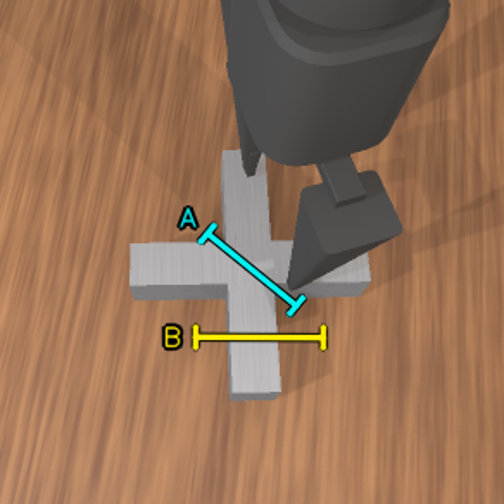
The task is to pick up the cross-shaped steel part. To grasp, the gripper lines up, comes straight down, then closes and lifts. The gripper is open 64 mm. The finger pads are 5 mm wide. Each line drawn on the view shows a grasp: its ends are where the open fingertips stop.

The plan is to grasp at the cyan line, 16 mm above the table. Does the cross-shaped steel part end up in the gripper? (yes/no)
yes
